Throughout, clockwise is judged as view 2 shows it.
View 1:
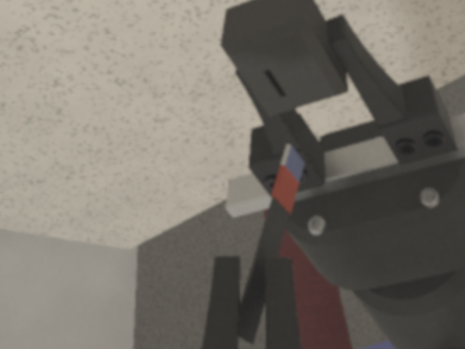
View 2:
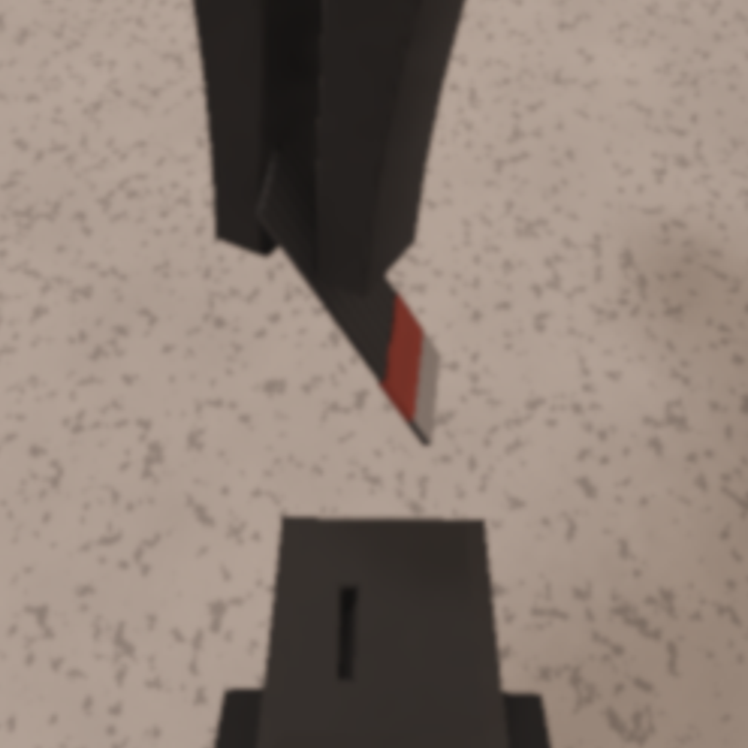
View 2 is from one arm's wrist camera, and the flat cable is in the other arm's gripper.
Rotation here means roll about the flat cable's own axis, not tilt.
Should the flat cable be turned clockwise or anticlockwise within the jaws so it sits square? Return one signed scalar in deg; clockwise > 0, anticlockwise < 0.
22
